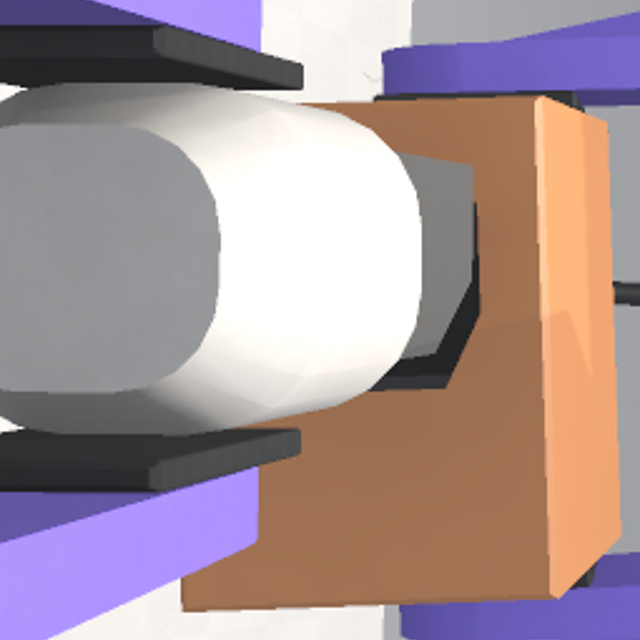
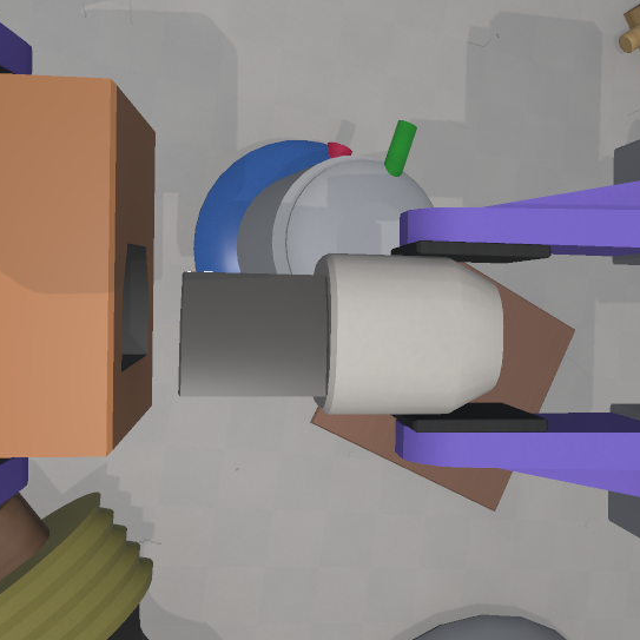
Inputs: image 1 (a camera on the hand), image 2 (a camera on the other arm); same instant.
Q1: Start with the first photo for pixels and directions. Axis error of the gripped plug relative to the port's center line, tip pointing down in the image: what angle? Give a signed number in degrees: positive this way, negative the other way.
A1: 0.6

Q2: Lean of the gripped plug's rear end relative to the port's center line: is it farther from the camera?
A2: Yes

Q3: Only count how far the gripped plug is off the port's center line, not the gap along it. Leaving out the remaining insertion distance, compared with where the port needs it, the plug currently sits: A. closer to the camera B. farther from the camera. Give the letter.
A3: A

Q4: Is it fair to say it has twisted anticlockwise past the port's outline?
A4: No

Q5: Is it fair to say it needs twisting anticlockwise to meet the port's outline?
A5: Yes
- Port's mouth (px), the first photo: (356, 299)
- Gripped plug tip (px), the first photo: (349, 259)
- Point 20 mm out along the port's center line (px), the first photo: (256, 308)
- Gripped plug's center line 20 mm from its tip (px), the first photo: (223, 258)
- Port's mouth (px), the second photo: (136, 303)
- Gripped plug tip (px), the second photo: (183, 330)
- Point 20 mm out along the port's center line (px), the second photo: (301, 306)
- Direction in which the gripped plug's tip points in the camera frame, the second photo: [-0.98, -0.02, -0.18]
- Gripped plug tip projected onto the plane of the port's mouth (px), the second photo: (134, 329)
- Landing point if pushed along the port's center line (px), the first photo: (374, 258)
